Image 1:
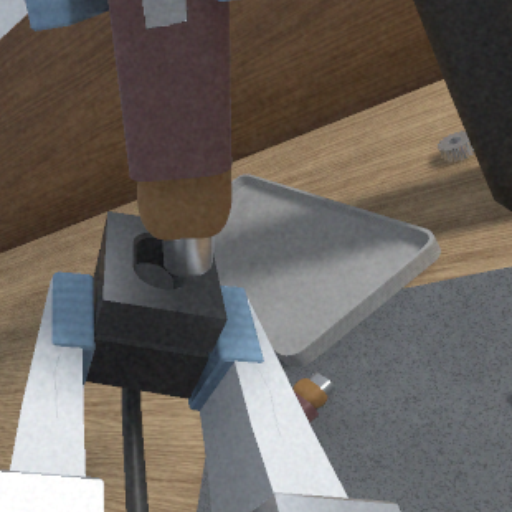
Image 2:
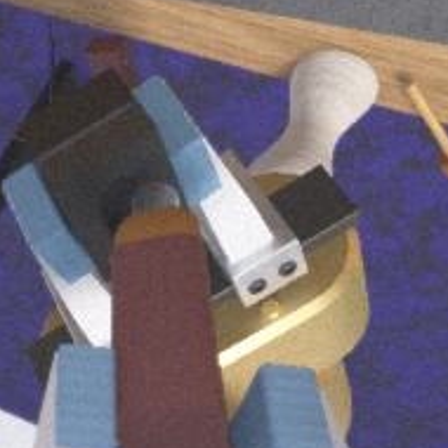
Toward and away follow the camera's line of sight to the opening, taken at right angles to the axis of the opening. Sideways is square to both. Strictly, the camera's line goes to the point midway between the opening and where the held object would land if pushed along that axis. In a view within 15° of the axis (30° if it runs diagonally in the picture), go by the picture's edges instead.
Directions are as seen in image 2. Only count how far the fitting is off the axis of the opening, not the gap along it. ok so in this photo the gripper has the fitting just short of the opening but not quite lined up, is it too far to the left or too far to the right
too far to the right

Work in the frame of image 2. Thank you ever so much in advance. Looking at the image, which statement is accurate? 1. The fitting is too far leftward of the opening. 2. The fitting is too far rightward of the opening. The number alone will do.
2

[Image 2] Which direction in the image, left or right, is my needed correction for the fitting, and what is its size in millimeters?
Left, 4.4 mm

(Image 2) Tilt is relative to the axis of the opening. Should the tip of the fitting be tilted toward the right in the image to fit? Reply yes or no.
no

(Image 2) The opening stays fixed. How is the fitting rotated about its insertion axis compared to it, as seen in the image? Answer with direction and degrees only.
clockwise 9 degrees

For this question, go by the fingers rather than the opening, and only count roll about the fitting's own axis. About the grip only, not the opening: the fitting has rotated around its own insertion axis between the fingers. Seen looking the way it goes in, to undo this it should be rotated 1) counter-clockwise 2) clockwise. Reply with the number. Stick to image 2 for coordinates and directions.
2
